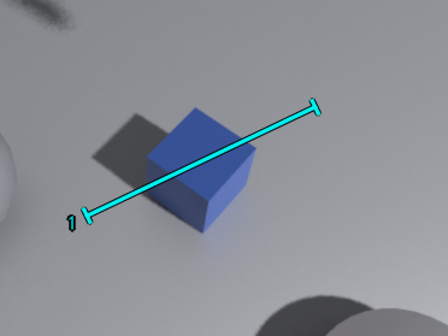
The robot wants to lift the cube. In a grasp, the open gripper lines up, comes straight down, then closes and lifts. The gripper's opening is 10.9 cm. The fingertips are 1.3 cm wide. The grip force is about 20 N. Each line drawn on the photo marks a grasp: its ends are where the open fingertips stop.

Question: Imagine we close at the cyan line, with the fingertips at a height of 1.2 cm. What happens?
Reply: It's held firmly, and lifts cleanly.
